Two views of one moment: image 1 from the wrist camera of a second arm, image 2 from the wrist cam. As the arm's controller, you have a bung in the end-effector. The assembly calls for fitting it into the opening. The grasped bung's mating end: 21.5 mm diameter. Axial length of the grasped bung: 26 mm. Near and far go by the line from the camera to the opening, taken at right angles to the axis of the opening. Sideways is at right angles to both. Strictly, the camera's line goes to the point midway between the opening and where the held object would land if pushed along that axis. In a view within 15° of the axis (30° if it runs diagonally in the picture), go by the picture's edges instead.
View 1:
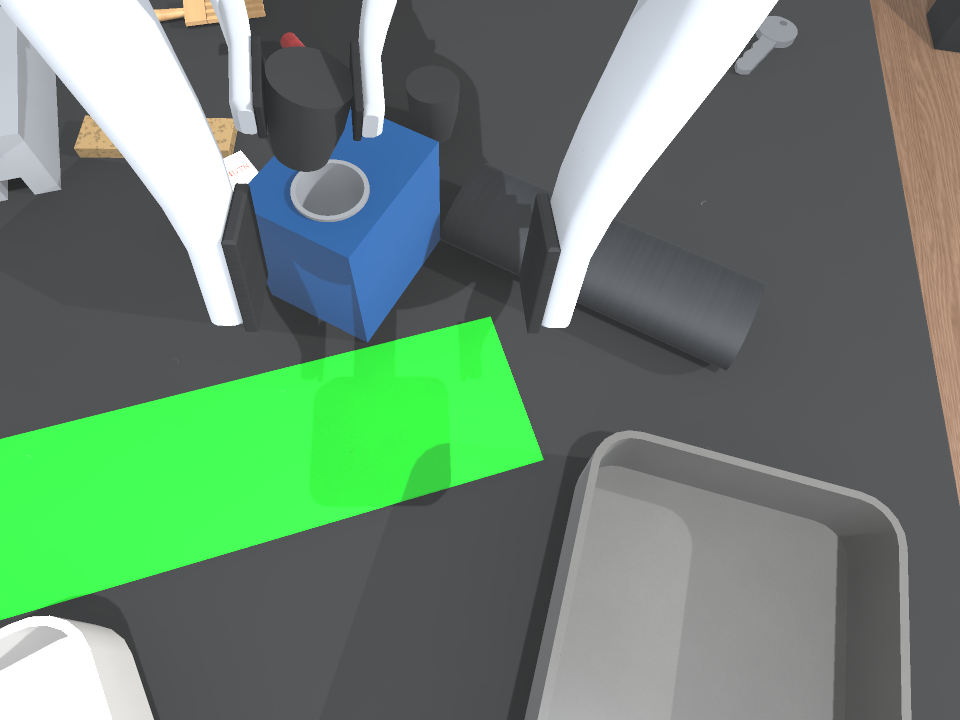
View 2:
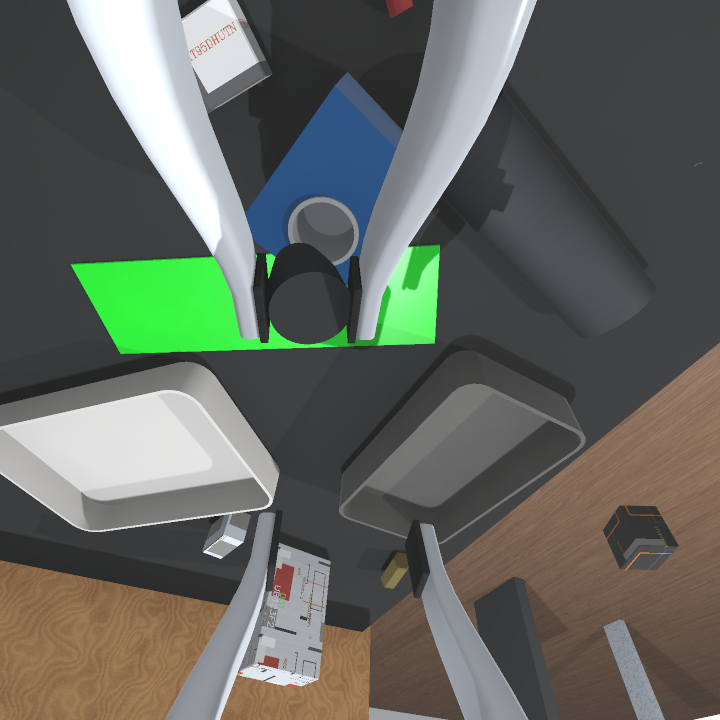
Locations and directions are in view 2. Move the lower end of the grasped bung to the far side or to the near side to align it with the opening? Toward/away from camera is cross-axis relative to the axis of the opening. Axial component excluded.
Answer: Near side

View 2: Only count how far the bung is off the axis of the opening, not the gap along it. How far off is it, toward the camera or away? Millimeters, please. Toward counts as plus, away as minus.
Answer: -4.6 mm

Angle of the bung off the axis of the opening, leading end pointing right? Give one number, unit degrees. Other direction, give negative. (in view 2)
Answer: -16

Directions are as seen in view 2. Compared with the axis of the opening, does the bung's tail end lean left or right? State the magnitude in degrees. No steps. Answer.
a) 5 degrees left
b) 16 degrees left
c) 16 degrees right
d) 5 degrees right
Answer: c

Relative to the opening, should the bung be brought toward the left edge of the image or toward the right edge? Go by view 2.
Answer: It should be brought toward the right edge.

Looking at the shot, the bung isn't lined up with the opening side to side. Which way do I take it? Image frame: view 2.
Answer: Right

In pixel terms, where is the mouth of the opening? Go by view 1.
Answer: (329, 188)

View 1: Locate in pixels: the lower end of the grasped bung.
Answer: (301, 150)

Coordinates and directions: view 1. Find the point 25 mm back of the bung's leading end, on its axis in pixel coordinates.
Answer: (310, 80)

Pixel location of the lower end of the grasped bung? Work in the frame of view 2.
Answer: (299, 267)

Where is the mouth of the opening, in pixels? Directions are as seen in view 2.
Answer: (323, 233)

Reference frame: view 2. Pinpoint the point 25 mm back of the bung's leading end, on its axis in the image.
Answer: (311, 308)

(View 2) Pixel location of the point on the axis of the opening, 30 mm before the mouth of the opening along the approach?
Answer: (311, 273)

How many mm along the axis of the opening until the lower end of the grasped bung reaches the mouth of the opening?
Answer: 20.5 mm

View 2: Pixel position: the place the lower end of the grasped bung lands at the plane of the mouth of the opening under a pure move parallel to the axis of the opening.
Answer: (308, 241)

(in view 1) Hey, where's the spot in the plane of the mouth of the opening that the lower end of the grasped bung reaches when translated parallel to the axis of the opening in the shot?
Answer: (313, 198)
